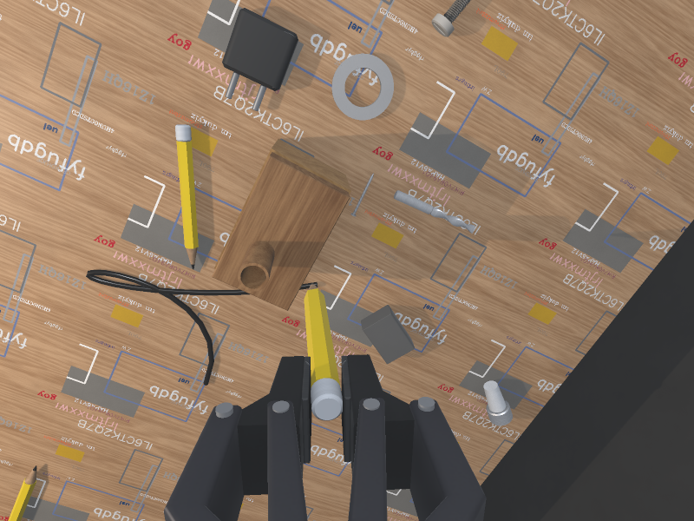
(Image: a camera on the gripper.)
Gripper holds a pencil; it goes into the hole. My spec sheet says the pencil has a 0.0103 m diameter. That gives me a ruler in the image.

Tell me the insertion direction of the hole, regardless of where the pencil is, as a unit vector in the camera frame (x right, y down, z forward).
[-0.07, -0.36, 0.93]
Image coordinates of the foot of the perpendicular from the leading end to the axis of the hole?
[253, 278]
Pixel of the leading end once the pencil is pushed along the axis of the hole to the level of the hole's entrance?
[312, 282]
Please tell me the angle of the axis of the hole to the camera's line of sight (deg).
24.1
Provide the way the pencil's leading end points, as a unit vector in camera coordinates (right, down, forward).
[-0.12, -0.32, 0.94]
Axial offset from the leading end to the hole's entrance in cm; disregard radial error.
0.11 cm
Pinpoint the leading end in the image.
[312, 283]
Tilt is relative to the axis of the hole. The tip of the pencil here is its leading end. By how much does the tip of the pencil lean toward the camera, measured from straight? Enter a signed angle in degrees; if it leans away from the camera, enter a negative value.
-2.4°
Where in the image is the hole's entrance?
[253, 277]
